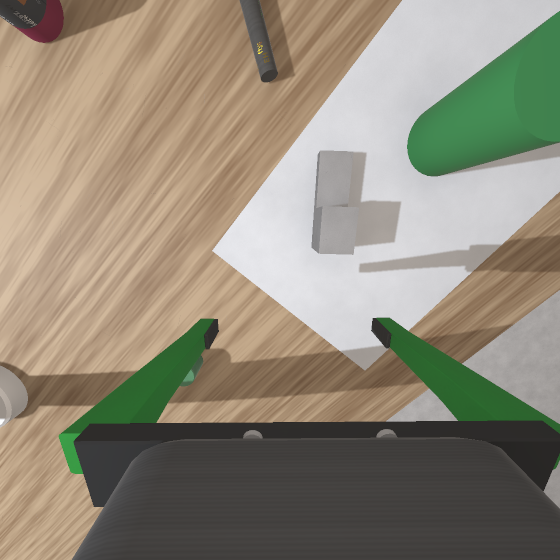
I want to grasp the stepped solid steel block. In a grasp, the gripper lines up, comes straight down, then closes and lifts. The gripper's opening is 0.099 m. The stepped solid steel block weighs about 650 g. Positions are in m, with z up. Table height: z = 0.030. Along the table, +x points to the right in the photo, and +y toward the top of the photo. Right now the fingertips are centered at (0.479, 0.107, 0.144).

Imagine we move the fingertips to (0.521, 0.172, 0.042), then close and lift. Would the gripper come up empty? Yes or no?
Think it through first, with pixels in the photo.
Open fingertips: (281, 220) and (379, 220)
Their height above the table: 0.012 m
Way in: clear.
The fingers overlap it by 0.035 m from their tips.
Width at the pads: 0.031 m
Once gripped, the pads press on it head-on.
Weight: about 650 g
Center of mass: (332, 216), 0.004 m horizontally from the middle of where it's gripped
The pads can hold that.
Answer: No

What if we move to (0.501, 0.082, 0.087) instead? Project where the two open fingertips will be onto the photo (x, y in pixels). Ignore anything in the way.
(260, 321) and (367, 320)

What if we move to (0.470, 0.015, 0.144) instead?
(215, 436) and (347, 435)
